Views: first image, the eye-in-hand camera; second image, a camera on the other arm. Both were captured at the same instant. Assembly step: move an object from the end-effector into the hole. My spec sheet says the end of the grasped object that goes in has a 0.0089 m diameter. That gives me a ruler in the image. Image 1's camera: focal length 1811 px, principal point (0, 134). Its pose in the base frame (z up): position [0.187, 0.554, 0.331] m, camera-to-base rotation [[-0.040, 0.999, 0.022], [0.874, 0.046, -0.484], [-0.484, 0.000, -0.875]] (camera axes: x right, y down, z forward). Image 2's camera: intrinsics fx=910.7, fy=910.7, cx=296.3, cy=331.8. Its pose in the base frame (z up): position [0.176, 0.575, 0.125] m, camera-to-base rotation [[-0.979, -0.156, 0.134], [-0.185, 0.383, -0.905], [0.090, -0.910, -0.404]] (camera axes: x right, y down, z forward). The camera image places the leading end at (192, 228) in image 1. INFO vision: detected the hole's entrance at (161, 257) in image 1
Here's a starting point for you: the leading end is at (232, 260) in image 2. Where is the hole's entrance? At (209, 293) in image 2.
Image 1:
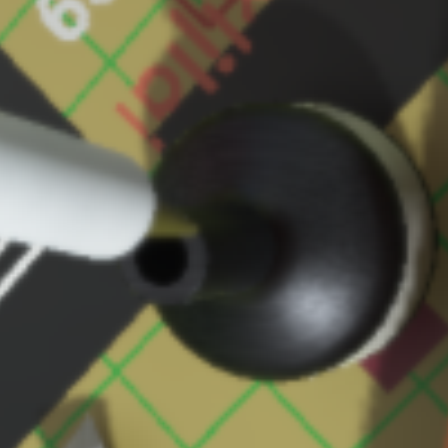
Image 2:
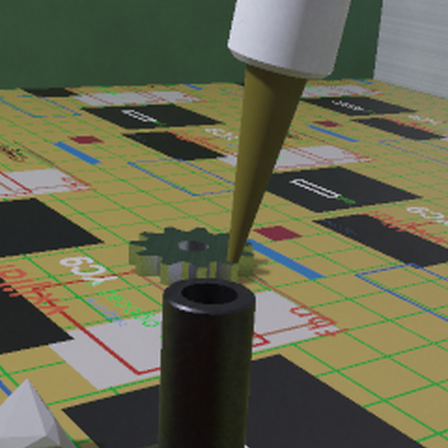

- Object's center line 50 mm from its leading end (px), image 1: (36, 185)
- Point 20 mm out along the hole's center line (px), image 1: (106, 265)
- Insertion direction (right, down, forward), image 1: [0.48, 0.00, 0.87]
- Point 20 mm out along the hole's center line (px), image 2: (216, 174)
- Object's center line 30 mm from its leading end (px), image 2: (279, 61)
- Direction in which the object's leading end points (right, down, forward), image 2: [-0.24, 0.88, 0.40]
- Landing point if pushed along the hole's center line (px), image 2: (228, 319)
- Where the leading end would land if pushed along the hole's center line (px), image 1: (217, 225)
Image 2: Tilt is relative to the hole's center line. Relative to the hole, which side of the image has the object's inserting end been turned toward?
Left
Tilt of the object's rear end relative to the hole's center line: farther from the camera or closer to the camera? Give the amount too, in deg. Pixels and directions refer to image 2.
Closer, 1.1 deg
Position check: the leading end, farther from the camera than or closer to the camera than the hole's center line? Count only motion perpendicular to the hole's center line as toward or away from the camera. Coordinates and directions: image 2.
Closer
